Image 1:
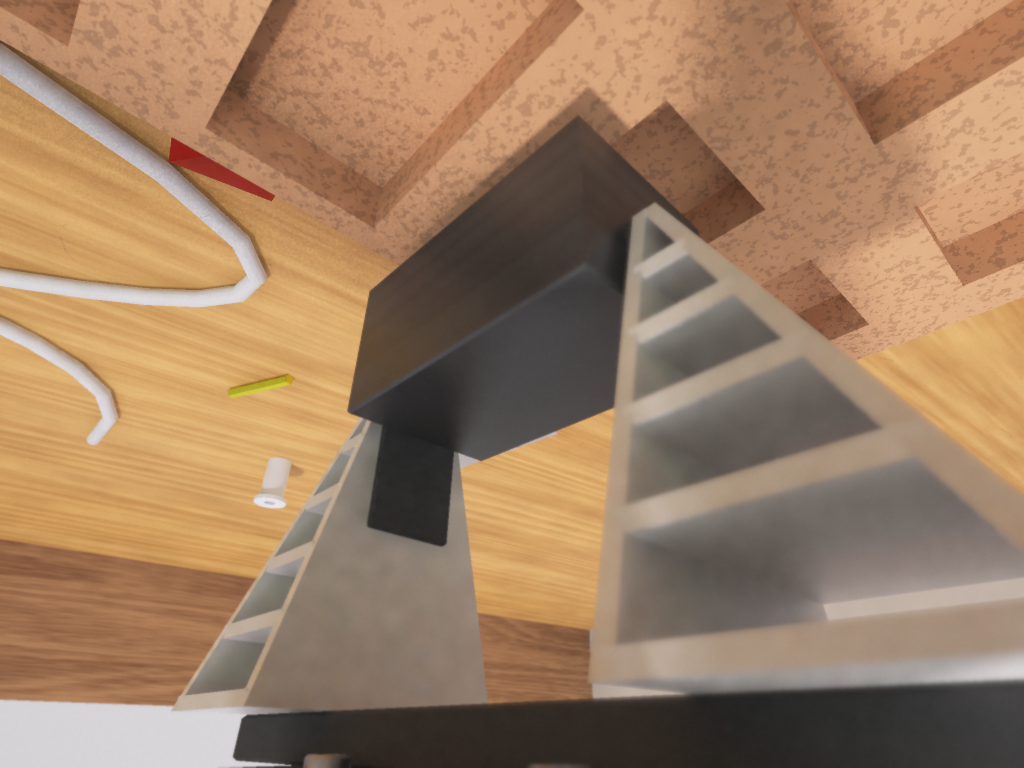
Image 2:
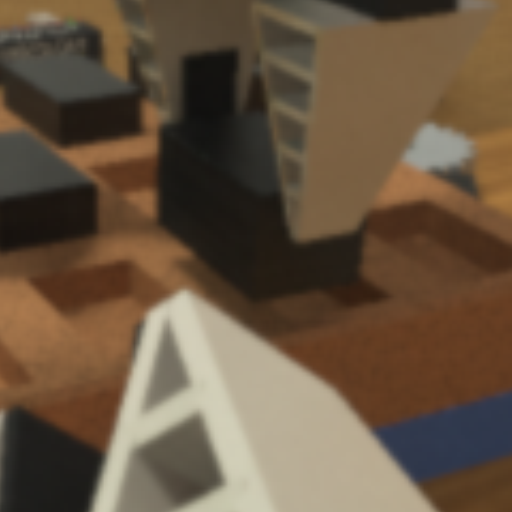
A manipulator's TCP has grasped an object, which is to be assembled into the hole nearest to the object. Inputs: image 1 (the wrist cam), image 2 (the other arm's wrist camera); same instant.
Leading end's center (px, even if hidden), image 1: (521, 260)
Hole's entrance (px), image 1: (597, 244)
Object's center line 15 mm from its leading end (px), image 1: (520, 336)
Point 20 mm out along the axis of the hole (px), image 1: (604, 333)
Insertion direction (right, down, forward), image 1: [0.01, -0.85, 0.53]
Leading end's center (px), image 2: (252, 252)
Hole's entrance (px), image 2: (288, 271)
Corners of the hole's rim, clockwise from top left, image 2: (190, 246), (285, 227), (395, 298), (292, 322)
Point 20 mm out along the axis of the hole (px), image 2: (293, 192)
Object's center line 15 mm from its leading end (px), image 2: (257, 191)
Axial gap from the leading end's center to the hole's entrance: 9.4 mm
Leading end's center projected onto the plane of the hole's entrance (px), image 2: (251, 289)
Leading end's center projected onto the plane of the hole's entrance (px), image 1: (522, 220)
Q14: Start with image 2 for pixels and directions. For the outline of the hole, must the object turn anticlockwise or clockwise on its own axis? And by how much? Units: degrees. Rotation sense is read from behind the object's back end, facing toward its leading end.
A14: 1° anticlockwise
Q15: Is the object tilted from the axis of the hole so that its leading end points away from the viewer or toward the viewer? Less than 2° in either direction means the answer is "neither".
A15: neither
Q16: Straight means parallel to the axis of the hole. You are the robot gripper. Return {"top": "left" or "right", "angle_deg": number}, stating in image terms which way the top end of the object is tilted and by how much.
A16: {"top": "right", "angle_deg": 2}
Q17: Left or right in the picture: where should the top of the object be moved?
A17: Left
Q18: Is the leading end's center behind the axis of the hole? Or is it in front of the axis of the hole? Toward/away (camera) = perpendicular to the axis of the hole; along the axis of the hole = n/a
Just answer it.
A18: In front
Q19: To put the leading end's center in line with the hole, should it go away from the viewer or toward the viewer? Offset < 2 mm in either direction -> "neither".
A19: Away
